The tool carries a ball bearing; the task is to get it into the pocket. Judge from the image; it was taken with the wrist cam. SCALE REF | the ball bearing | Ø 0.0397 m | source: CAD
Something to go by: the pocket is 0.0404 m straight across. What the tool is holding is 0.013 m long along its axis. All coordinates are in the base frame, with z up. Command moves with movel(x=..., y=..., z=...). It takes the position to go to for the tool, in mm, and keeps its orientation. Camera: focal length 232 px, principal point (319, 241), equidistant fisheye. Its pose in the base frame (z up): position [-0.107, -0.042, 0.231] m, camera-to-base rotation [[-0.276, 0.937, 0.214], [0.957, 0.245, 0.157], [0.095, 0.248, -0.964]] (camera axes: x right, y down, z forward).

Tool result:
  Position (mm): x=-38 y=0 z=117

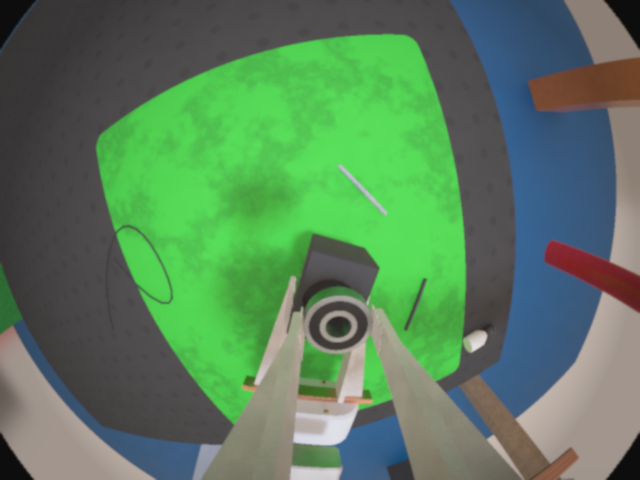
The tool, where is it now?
x=-38 y=0 z=117
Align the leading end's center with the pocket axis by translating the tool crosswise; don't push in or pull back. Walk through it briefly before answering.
Now at x=-38 y=0 z=117
Move by x=6 y=-2 z=0
x: -38 + 6 = -32
y: 0 - 2 = -2
z: 117 + 0 = 117
So: movel(x=-32, y=-2, z=117)
